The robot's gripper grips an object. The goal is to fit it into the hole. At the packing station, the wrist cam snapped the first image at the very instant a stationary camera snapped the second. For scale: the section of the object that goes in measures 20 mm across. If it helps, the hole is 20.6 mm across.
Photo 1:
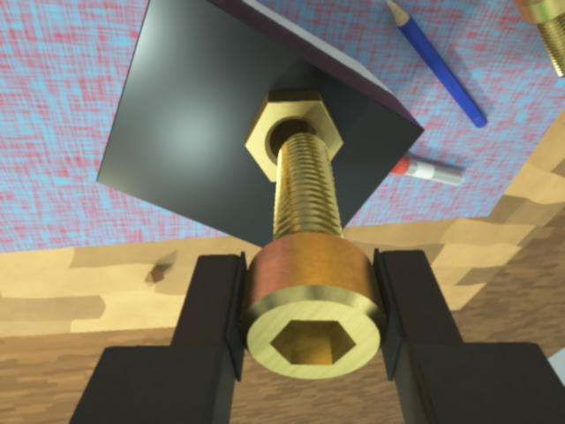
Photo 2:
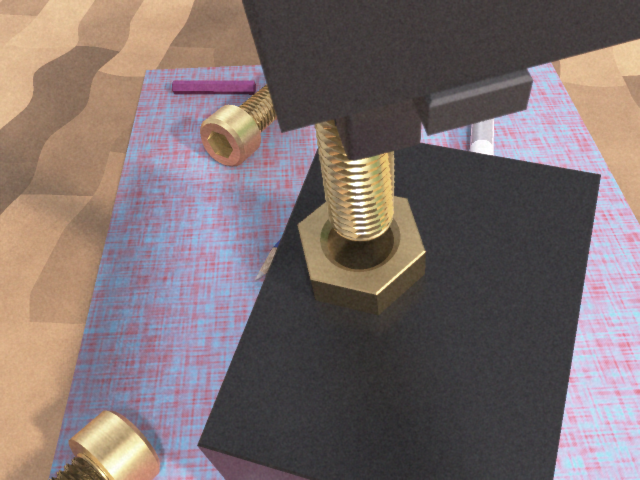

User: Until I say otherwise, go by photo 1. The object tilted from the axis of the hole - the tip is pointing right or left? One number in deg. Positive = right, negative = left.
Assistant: 3
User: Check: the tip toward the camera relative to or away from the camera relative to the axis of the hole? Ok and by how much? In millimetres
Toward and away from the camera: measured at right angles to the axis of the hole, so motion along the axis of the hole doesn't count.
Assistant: away, 2 mm
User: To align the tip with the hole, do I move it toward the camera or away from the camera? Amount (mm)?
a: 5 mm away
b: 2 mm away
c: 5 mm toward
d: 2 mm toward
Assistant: d
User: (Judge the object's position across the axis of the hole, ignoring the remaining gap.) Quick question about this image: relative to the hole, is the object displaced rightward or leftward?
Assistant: It's displaced rightward.
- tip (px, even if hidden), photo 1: [303, 155]
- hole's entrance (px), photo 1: [294, 144]
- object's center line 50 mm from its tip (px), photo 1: [307, 235]
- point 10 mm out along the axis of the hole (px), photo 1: [295, 155]
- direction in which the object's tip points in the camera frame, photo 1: [0.03, -0.59, 0.81]
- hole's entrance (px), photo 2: [360, 237]
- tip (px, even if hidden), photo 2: [361, 214]
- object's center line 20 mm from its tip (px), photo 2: [358, 176]
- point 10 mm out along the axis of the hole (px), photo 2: [357, 218]
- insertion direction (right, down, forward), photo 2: [0.10, 0.53, 0.84]
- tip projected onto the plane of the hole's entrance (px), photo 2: [362, 226]
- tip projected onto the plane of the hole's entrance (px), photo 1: [302, 148]
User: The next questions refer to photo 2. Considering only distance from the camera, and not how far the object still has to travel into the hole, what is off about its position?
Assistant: It is too far from the camera
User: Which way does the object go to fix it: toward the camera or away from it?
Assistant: Toward the camera, 4 mm.
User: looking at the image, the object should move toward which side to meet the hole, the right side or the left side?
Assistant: the left side
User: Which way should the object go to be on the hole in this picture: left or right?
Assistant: left
